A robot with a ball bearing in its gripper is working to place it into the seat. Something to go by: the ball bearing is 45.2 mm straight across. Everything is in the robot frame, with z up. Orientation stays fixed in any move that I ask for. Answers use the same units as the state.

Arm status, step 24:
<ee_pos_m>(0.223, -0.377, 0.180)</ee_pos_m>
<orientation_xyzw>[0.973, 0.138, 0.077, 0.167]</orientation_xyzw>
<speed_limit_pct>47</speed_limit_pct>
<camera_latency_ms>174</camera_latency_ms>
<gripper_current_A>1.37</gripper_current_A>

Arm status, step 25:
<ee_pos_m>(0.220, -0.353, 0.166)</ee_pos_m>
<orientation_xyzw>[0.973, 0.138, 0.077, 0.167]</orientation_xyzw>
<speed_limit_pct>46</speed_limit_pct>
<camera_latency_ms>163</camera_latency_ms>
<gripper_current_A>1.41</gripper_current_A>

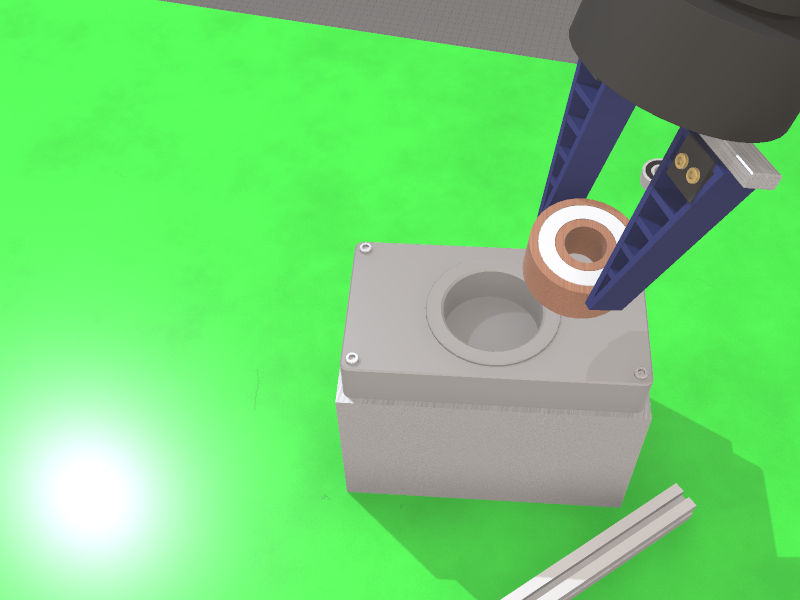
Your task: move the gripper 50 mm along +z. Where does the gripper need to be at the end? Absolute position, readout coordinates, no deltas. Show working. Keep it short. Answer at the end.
Now at (0.220, -0.353, 0.166)
Move by (0.000, 0.000, 0.050)
x: 0.220 + 0.000 = 0.220
y: -0.353 + 0.000 = -0.353
z: 0.166 + 0.050 = 0.216
Answer: (0.220, -0.353, 0.216)
